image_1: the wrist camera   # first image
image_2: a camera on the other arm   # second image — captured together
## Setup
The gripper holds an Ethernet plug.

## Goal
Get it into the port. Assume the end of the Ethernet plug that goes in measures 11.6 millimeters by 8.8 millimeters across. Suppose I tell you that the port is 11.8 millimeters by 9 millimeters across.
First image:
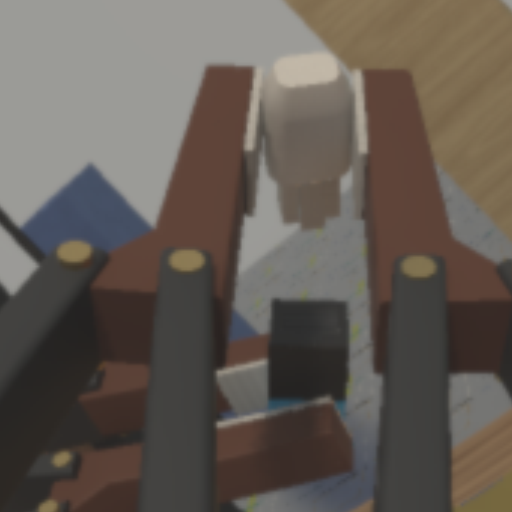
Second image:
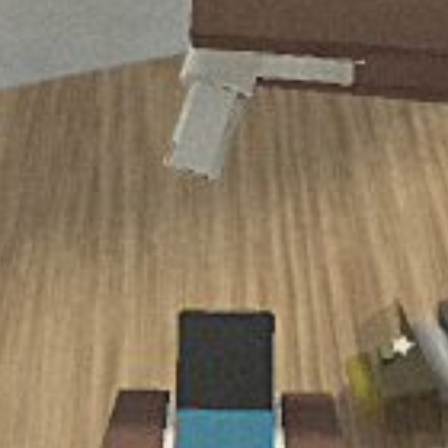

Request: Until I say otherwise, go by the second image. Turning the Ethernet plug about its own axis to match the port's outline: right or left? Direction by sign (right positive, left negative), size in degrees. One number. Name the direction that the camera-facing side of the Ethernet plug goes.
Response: -11
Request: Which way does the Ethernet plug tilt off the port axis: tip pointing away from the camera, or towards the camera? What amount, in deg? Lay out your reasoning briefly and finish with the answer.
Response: If it were straight, the Ethernet plug would be seen about 96° from end-on
It's seen about 93° from end-on
Its rear end leans 96 - 93 = 3° towards the camera, so its tip points away from the camera
Answer: 3° away
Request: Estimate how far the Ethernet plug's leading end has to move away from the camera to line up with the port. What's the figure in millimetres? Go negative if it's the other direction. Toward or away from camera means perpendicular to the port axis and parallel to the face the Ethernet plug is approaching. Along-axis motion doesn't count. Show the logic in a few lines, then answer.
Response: The second image: tip at (184, 170), port at (227, 310)
The first image: tip at (308, 209), port at (309, 321)
Let g be the gap along the axis, d the offset away from the second image's camera, and s the offset to the right in the second image
s ≈ -7.8 mm
In the second image it looks 23.7 mm out along the axis: 1.0 g + 0.03 d = 23.7
In the first image it looks -1.1 mm across the axis (right is positive): 1.0 d + 0.05 s = -1.1
Solving: g = 23.7 mm, d = -0.7 mm
Answer: 0.7
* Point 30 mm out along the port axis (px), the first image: (313, 205)
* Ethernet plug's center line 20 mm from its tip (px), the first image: (307, 144)
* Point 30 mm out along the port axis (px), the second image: (230, 136)
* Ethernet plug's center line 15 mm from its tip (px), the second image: (213, 88)
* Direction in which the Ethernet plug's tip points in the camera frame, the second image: [-0.33, 0.94, -0.04]
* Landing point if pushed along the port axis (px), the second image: (181, 309)
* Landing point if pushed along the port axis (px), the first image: (305, 298)
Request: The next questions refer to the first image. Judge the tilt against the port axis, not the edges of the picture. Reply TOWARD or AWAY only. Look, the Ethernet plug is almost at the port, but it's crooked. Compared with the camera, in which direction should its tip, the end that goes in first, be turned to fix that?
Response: TOWARD
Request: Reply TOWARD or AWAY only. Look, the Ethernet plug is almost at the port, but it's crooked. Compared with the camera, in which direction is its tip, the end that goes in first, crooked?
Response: AWAY
